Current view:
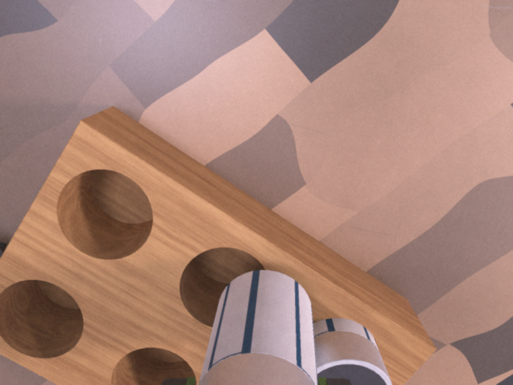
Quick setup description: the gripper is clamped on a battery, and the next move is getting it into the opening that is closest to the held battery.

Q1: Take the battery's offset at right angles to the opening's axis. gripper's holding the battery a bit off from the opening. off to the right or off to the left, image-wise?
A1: to the right
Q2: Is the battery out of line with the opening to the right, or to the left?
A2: right
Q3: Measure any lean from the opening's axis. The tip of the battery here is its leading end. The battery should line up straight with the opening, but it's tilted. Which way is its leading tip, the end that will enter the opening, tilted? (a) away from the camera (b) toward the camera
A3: b
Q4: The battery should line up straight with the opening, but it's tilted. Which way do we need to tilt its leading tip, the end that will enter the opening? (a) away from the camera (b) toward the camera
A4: a
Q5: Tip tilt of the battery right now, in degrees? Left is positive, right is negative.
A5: -3°
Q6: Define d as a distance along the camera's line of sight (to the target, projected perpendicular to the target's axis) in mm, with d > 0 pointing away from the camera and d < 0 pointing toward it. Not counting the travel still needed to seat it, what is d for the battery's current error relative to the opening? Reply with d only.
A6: 3.7
